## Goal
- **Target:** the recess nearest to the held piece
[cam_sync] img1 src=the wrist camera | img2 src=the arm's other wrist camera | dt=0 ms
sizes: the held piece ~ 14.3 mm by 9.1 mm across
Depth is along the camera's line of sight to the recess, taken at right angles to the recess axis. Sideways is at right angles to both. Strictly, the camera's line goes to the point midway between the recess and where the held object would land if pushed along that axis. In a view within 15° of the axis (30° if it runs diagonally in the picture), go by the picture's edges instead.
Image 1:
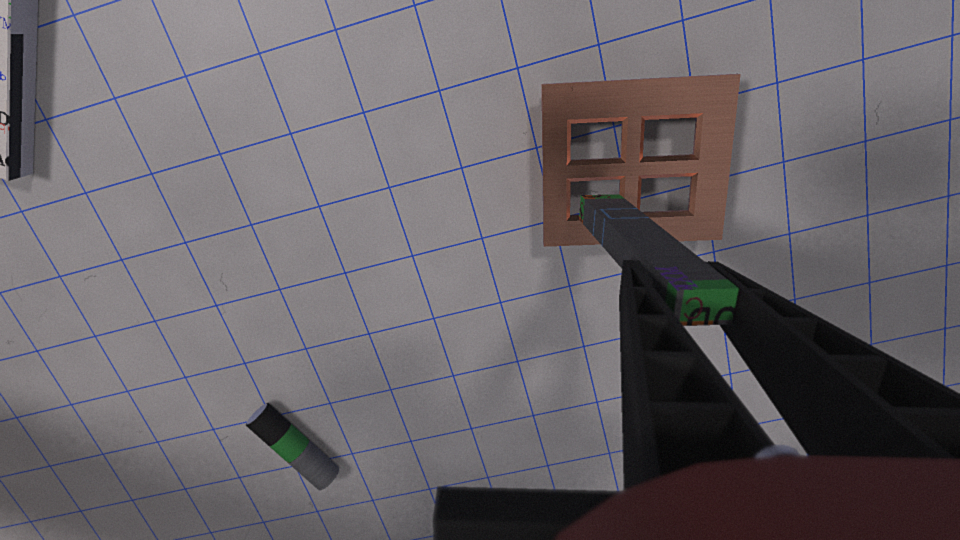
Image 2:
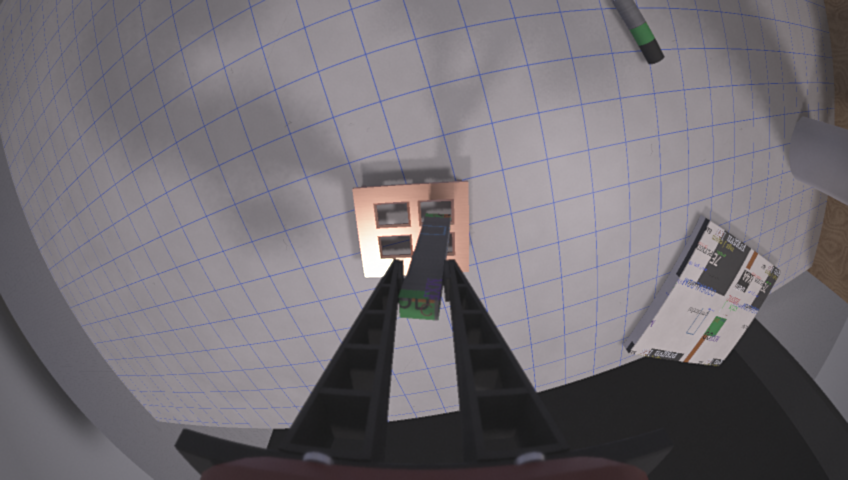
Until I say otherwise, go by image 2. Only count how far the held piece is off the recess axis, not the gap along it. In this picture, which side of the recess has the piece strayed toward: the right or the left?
It has strayed toward the right.
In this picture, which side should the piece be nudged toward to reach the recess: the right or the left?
It should be nudged toward the left.
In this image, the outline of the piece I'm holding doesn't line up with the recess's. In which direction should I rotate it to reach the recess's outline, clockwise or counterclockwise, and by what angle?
Counterclockwise, 3°.
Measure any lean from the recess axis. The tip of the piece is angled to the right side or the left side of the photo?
It is angled to the right side.
